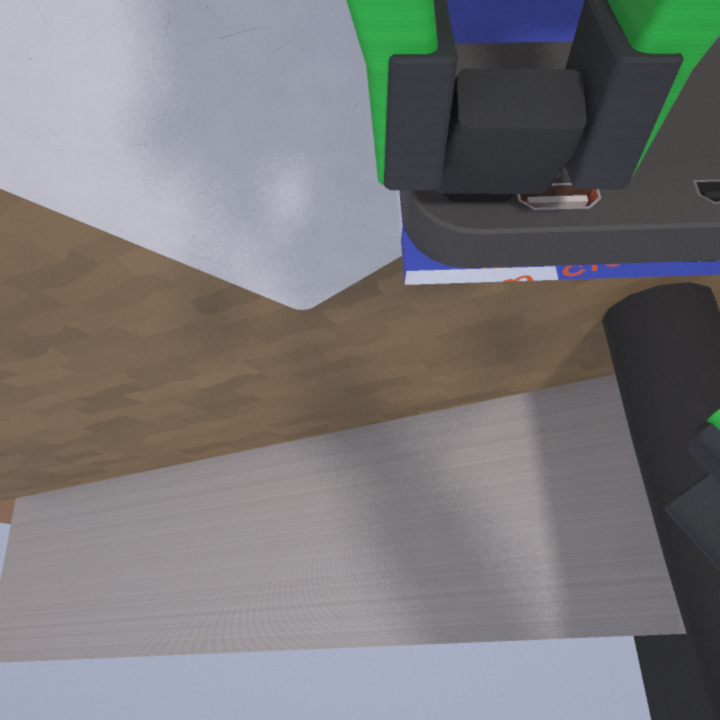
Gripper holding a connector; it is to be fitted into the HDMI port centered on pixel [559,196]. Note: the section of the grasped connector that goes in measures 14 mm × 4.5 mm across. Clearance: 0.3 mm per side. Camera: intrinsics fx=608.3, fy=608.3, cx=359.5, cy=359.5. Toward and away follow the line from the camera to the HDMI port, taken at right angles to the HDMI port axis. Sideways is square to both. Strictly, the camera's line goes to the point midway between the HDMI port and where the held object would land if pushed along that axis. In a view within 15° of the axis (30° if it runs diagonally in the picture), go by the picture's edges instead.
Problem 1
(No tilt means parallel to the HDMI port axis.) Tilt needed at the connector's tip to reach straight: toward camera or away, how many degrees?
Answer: Toward, 13°

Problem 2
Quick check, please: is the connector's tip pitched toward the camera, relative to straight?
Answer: No

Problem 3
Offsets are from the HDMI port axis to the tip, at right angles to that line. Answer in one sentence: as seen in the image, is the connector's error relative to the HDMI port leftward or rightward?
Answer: Its error is leftward.

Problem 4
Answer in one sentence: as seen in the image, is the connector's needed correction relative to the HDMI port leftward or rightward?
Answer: Its needed correction is rightward.

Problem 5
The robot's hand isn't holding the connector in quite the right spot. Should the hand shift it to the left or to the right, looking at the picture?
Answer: It should shift it to the right.

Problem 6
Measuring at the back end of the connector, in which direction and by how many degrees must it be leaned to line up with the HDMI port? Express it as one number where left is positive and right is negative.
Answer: +6°

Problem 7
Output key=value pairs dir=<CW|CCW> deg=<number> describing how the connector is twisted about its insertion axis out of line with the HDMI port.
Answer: dir=CW deg=2

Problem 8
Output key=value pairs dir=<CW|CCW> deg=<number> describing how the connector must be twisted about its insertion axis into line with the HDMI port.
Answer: dir=CCW deg=2

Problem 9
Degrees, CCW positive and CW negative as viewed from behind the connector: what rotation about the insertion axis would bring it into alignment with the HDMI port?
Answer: 2°
